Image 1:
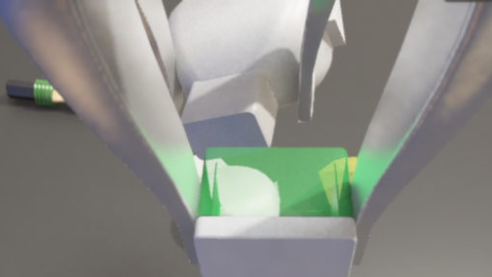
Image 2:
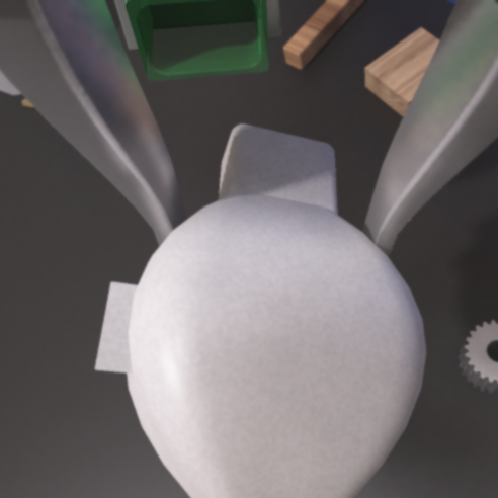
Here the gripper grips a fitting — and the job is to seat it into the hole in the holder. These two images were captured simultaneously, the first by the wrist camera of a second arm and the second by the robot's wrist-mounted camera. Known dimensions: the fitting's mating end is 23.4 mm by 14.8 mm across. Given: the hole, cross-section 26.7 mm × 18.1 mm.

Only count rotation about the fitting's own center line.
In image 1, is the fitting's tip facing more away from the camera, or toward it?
toward
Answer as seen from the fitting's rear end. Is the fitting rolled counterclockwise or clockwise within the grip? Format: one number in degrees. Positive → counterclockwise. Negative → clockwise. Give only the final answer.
-17
